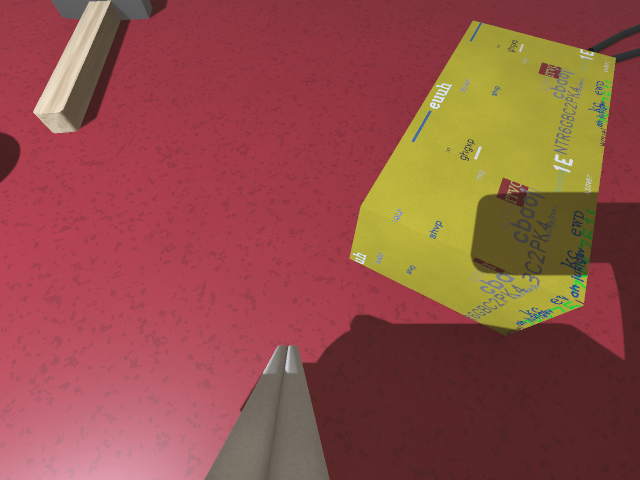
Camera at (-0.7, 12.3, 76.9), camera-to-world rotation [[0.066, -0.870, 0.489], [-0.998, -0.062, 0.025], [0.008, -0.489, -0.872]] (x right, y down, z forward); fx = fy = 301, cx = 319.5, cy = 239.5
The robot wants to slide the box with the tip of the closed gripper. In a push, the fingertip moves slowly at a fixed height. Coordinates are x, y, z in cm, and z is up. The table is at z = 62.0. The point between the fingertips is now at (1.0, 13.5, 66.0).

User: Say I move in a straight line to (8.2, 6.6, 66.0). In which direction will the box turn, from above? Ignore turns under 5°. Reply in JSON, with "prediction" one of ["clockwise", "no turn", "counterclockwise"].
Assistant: {"prediction": "no turn"}
